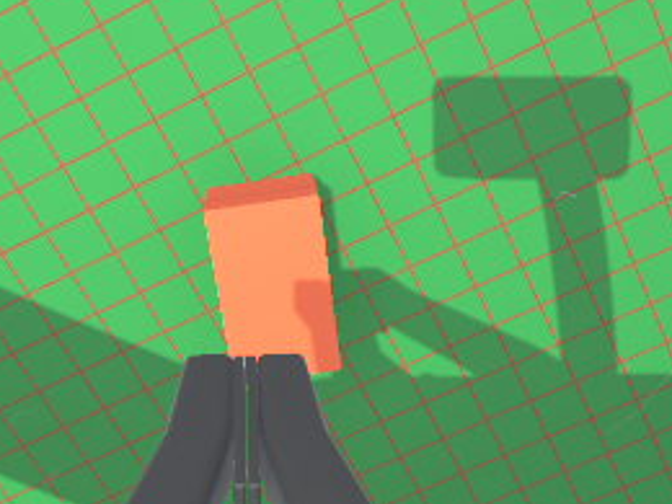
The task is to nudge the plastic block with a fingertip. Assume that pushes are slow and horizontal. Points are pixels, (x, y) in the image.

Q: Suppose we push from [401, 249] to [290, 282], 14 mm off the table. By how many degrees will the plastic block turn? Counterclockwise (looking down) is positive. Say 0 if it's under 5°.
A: 0
